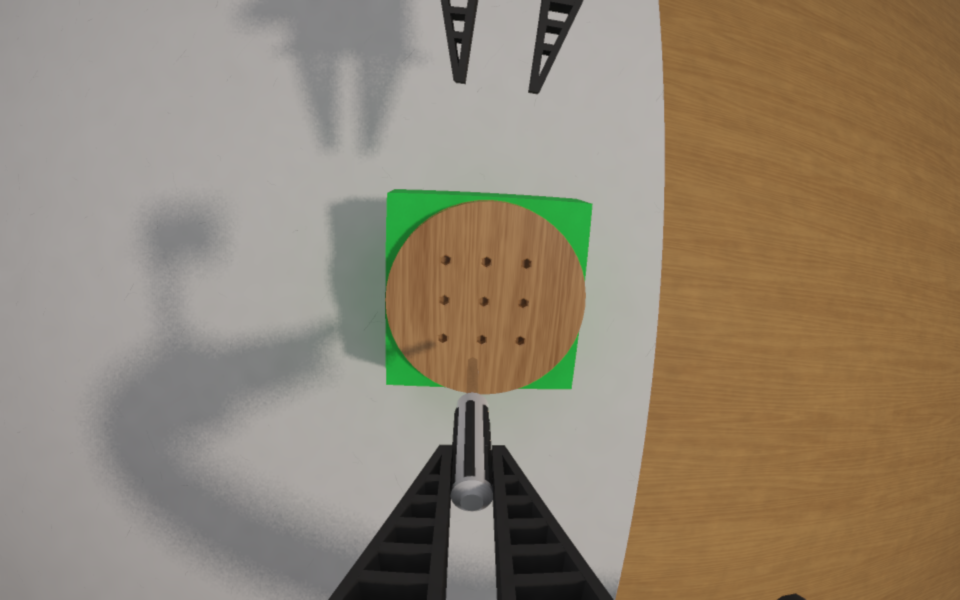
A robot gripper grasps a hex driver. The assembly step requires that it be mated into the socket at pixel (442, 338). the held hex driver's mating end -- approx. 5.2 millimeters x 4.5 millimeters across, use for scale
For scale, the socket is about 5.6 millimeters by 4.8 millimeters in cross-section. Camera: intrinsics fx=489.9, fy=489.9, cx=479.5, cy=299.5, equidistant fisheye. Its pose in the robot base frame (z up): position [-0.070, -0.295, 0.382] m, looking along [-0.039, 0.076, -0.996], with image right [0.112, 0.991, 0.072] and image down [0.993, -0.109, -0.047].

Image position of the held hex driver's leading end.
(472, 361)
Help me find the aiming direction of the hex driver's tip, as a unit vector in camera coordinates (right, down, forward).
[-0.01, -0.30, 0.95]
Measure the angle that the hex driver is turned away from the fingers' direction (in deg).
0 degrees
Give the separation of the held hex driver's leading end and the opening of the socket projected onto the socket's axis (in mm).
41.1 mm
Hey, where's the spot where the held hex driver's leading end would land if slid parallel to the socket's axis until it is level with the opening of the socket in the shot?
(469, 332)
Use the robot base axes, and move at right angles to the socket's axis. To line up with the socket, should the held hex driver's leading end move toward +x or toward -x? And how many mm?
+x, 2.0 mm
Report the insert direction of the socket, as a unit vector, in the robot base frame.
[-0.32, 0.05, -0.95]
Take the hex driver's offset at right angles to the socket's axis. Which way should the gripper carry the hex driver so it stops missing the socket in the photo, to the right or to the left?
It should carry it to the left.
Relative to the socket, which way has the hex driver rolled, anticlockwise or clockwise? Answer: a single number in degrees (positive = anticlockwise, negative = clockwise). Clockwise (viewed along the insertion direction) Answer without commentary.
+3
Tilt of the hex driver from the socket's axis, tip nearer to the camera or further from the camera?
nearer
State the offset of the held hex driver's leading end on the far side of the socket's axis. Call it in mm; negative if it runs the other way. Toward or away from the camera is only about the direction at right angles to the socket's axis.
-3.4
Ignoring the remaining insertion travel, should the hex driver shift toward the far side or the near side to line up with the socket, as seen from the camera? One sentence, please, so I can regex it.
It should shift toward the far side.
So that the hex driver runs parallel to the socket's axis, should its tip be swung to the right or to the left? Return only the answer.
left
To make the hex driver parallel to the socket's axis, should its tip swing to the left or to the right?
left
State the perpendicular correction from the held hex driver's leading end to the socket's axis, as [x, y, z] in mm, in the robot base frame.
[2.0, -15.1, -1.4]
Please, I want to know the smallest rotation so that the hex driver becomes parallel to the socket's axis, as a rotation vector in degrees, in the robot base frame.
[-3, -1, 1]
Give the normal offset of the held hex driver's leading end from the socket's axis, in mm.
15.3 mm
